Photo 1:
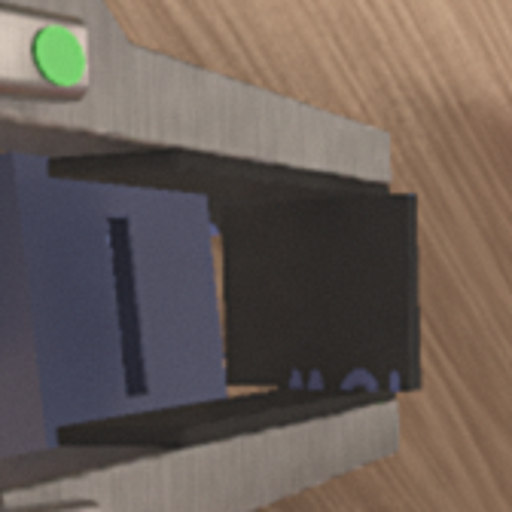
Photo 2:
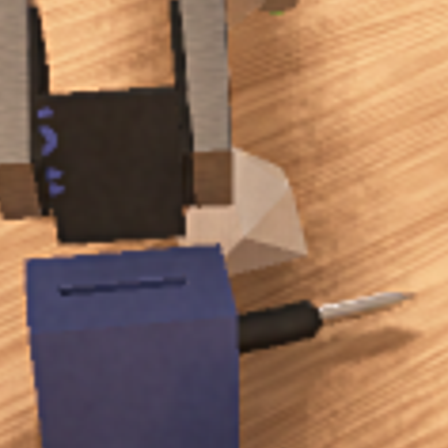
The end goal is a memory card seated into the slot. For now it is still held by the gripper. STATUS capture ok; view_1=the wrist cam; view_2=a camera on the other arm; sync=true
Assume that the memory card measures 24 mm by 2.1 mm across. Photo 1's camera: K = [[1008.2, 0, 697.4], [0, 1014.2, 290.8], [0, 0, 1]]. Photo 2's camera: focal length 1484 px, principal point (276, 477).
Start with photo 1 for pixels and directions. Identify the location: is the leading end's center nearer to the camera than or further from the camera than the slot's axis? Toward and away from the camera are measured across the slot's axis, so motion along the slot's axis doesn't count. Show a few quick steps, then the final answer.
Photo 1: leading end at (228, 296), slot at (128, 306)
Photo 2: leading end at (122, 238), slot at (123, 285)
Let g be the gap along the axis, d the offset away from photo 1's camera, and s the offset downward in photo 1
s ≈ -0.4 mm
In photo 1 it looks 11.9 mm out along the axis: 0.49 g + 0.87 d = 11.9
In photo 2 it looks 8.8 mm out along the axis: 0.83 g - 0.56 d - 0.01 s = 8.8
Solving: g = 14.4 mm, d = 5.6 mm
Answer: Further
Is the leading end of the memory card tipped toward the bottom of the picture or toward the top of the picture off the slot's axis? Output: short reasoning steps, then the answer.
Leading end at (228, 296)
30 mm back along its center line: (401, 292)
If it were straight, that would be at (381, 285)
The difference has a component of 9.0 px toward the bottom of the picture
At about 8.3 px/mm, that's 9.0 / 8.3 = 1.1 mm
Its back end leans asin(1.1 / 30) = 2° that way, so its leading end points toward the top of the picture
Answer: Up
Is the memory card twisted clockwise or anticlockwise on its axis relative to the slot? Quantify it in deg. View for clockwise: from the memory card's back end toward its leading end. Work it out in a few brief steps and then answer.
Across its leading end, its midline runs from (226, 206) to (231, 385)
Matched to the slot, that would run from (221, 206) to (235, 384)
So it's rolled about 4° clockwise
Answer: Clockwise, 4 deg
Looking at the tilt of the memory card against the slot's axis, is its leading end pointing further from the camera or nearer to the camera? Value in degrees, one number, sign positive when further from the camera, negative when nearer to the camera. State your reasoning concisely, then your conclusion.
If it were straight, the memory card would be seen about 34° from end-on
It's seen about 40° from end-on
Its back end leans 40 - 34 = 6° further from the camera, so its leading end points nearer to the camera
Answer: -6
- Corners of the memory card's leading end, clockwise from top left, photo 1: (219, 206), (232, 207), (237, 384), (224, 385)
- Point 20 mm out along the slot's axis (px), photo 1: (215, 300)
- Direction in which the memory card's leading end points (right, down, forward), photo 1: [-0.91, 0.02, 0.42]
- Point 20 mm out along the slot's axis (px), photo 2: (117, 197)
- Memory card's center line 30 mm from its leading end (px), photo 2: (107, 102)
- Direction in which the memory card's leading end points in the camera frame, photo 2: [0.01, 0.67, 0.75]
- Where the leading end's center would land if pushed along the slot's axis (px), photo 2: (127, 302)
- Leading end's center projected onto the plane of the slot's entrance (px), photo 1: (166, 300)
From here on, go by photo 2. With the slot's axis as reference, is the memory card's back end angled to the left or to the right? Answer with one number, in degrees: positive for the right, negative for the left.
-2
